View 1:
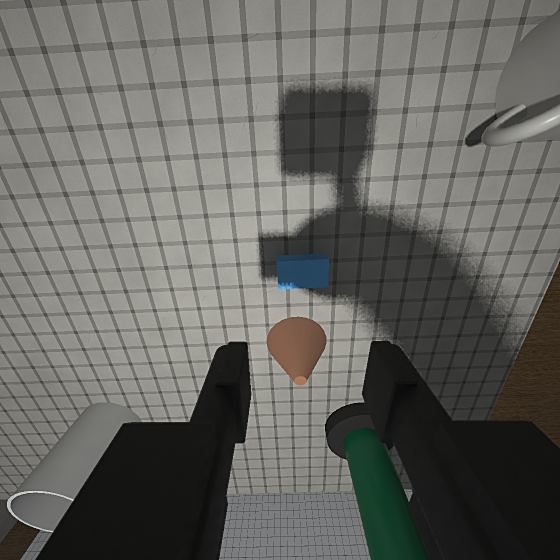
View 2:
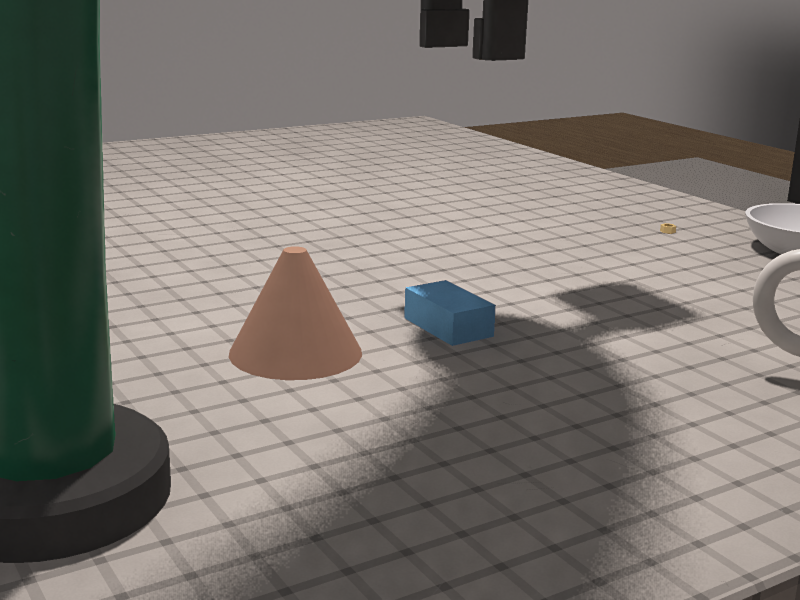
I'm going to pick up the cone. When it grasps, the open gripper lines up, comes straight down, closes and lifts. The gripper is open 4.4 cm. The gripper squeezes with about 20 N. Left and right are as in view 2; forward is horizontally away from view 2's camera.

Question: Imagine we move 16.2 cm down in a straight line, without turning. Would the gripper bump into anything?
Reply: Yes.
